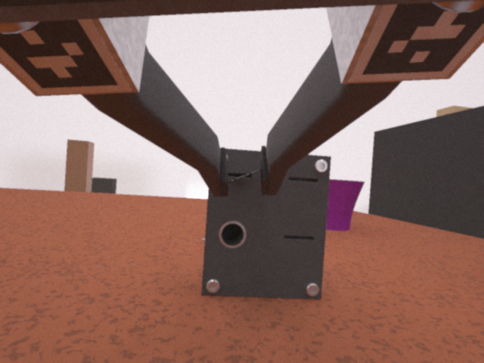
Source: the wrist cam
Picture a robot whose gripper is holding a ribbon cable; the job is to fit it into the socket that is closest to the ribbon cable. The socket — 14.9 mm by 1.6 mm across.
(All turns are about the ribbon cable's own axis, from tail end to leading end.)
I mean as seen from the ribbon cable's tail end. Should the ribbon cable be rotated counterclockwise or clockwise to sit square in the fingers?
Clockwise
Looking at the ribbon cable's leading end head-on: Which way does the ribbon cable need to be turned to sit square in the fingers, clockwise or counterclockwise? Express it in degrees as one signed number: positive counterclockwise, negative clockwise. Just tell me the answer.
19.1
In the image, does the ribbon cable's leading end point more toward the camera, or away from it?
Away
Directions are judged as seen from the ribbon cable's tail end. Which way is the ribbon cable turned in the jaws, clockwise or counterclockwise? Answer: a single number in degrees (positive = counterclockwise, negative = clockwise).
19.1
